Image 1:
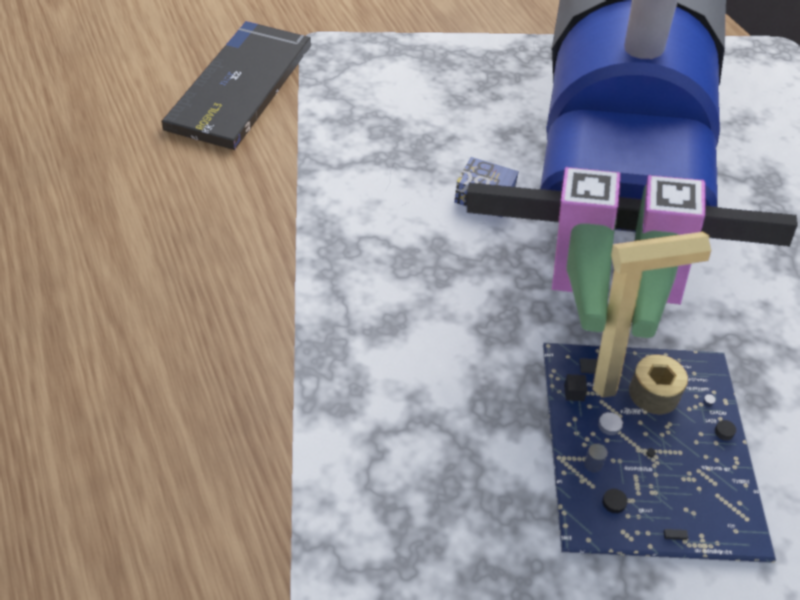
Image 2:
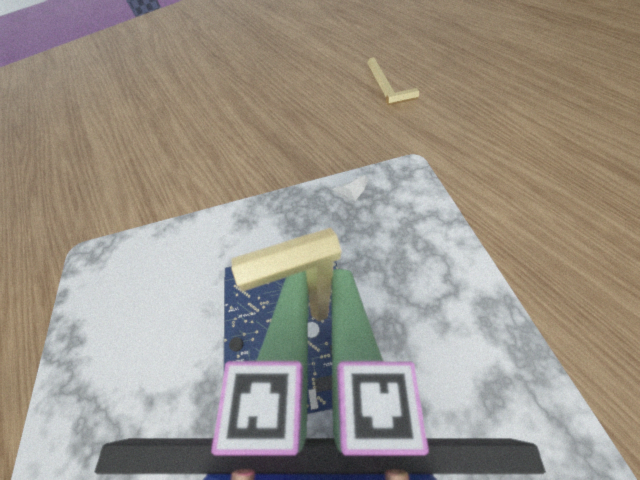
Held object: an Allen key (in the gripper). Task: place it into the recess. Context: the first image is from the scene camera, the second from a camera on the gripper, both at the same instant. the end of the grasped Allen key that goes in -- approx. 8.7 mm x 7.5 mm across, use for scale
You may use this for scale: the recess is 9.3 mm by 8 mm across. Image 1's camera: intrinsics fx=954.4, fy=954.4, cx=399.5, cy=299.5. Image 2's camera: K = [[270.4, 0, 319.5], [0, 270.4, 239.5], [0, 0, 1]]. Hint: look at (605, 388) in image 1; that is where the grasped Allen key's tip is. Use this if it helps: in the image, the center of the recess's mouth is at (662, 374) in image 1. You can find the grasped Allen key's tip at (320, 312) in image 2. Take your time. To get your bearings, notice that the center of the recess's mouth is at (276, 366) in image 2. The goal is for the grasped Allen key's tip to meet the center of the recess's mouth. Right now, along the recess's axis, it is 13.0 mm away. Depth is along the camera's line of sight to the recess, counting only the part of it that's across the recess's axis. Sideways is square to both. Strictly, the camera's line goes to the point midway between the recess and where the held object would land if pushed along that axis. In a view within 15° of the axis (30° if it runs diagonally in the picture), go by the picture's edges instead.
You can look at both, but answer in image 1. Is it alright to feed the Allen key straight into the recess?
No. Swing the Allen key's tail end 5° right, pivoting on its tip. Twist it 10° clockwise, as seen from its tail end. Move the Allen key 16 mm right and 26 mm to the far side. Then guide it straight in.
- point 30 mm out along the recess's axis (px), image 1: (685, 319)
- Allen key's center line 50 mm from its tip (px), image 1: (625, 286)
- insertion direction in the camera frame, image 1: [-0.05, 0.66, 0.75]
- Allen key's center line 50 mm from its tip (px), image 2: (320, 267)
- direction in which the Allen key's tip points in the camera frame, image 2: [0.00, 0.50, 0.87]
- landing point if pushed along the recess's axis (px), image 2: (322, 319)
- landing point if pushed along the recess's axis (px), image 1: (597, 410)
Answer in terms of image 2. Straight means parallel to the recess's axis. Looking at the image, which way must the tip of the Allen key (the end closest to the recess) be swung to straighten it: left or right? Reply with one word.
right
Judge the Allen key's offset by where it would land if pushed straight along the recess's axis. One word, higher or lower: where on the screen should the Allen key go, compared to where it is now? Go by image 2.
lower
